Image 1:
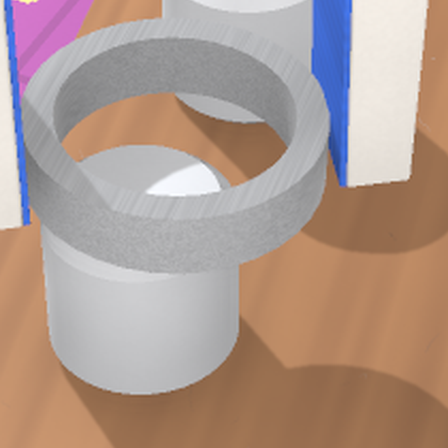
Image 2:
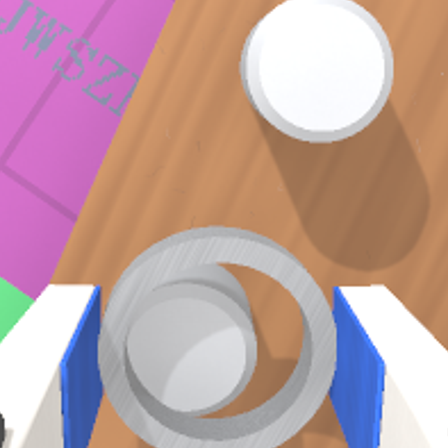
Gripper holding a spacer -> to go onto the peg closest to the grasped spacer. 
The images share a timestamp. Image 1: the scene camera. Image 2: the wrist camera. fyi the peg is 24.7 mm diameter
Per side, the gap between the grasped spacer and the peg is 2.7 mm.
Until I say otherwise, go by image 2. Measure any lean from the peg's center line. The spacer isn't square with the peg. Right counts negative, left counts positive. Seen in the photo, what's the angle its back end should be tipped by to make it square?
2°
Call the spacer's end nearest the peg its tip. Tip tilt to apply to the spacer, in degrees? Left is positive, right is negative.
-2°
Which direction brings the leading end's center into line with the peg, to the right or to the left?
Left
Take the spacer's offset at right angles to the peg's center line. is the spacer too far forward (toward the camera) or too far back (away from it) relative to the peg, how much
too far forward, 3.7 mm
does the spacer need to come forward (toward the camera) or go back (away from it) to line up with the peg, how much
back, 3.7 mm
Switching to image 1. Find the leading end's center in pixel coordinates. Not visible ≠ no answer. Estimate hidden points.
(174, 169)
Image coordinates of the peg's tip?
(138, 200)
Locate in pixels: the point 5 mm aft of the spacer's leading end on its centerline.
(174, 139)
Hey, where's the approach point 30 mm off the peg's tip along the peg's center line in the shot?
(130, 12)
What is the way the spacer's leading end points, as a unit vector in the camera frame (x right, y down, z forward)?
[-0.06, 0.77, 0.64]
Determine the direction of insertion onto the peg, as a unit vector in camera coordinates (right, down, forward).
[-0.02, 0.76, 0.65]
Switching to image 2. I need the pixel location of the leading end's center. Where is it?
(215, 337)
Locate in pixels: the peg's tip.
(185, 356)
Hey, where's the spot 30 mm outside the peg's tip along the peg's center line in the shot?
(181, 429)
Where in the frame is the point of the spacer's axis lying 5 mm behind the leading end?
(217, 346)
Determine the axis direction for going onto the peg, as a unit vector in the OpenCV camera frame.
[0.01, -0.13, 0.99]
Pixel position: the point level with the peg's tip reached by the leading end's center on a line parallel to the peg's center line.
(215, 335)
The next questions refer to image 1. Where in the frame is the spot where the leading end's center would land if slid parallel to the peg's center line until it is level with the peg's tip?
(174, 175)
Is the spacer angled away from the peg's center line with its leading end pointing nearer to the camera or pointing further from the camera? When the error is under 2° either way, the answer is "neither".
neither
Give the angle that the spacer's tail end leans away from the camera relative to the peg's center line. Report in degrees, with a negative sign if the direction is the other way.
1
